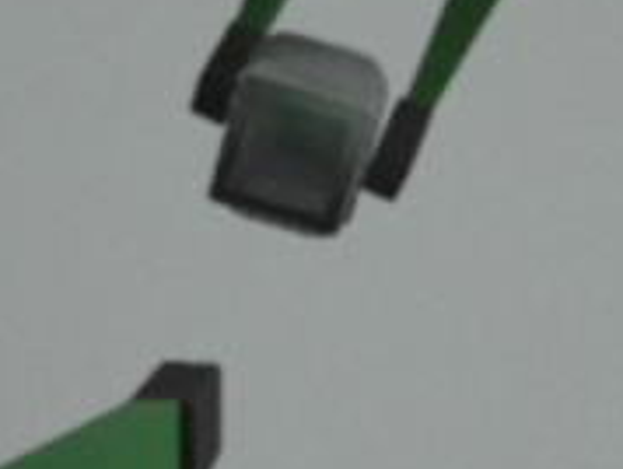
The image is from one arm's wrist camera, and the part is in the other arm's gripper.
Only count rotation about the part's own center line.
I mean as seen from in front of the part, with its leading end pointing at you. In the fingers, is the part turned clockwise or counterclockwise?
Counterclockwise
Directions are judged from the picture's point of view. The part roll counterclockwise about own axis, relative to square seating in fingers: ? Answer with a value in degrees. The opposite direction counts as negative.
8
